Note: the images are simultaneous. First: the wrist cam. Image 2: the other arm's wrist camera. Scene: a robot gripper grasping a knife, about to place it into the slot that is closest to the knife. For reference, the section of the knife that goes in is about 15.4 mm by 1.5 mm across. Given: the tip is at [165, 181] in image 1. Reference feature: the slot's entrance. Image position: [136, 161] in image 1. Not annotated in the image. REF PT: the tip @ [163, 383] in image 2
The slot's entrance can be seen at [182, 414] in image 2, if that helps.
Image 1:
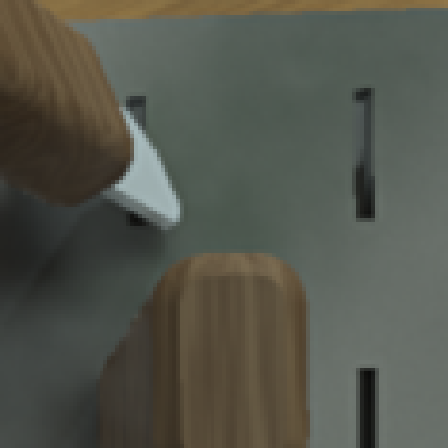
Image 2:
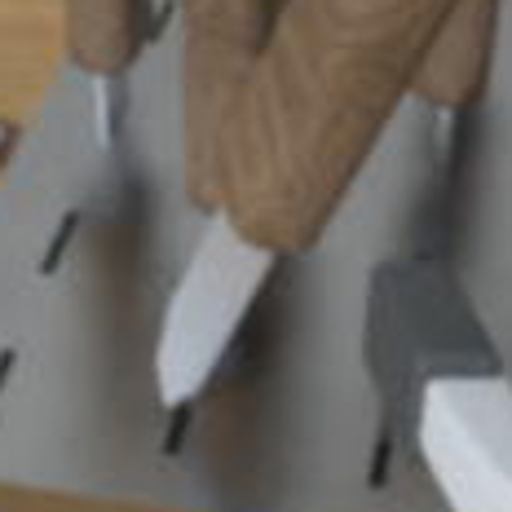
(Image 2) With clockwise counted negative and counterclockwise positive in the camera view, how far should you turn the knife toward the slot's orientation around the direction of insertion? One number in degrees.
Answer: -23°
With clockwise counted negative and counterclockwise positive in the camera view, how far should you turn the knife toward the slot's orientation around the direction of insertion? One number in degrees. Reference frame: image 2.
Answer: -23°
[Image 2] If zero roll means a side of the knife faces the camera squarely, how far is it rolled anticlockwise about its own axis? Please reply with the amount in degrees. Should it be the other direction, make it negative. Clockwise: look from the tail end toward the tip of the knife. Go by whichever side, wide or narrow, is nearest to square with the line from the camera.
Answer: 29
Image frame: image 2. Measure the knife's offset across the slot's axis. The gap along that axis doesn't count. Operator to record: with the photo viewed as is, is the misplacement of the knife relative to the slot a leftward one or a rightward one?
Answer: Leftward
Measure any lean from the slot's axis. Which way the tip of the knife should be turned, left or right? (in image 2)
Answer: It should be turned to the right.
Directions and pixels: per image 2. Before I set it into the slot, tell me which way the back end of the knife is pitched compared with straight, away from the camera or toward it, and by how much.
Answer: Toward the camera by 7°
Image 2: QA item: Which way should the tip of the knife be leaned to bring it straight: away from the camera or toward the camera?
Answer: The tip should be leaned 7° toward the camera.
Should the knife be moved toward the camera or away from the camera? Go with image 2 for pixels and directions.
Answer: toward the camera
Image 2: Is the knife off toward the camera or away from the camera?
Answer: away from the camera
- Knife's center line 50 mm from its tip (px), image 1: [22, 93]
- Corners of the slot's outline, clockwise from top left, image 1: [126, 96], [145, 96], [146, 225], [127, 226]
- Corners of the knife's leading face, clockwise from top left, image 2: [157, 361], [162, 361], [170, 406], [165, 405]
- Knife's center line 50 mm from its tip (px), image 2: [303, 125]
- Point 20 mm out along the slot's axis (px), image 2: [180, 305]
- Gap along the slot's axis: 3 mm
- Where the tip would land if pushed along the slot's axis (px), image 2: [164, 396]
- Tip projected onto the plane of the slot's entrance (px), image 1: [163, 185]
